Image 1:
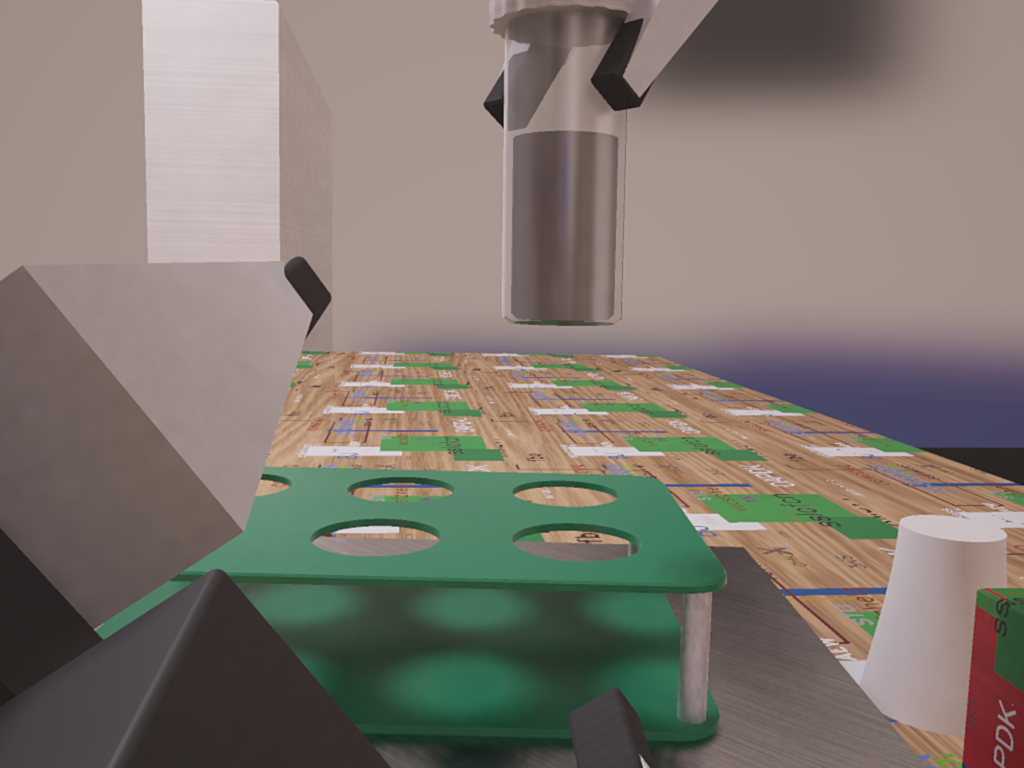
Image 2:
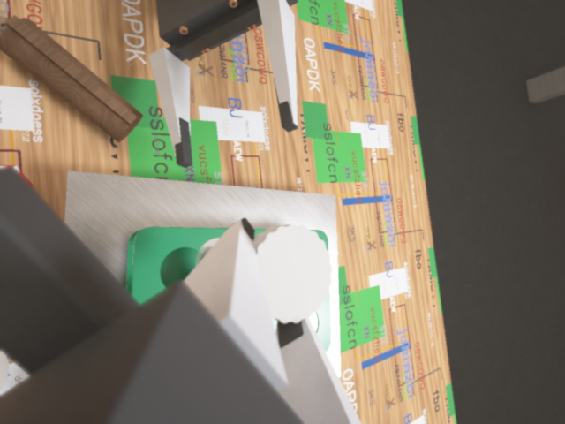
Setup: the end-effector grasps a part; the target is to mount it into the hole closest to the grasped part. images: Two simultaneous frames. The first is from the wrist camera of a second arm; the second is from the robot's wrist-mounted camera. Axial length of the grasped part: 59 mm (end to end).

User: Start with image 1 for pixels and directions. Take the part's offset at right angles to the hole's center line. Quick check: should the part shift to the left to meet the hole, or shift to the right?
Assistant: It should shift to the right.
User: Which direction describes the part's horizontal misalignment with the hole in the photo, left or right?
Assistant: Left
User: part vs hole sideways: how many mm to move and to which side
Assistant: 4.0 mm, right
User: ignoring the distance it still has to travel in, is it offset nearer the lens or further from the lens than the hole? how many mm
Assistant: nearer the lens, 5.9 mm
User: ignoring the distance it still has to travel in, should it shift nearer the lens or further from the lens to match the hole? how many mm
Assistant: further from the lens, 5.9 mm
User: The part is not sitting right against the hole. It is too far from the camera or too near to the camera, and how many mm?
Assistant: Too near to the camera, by 5.9 mm.
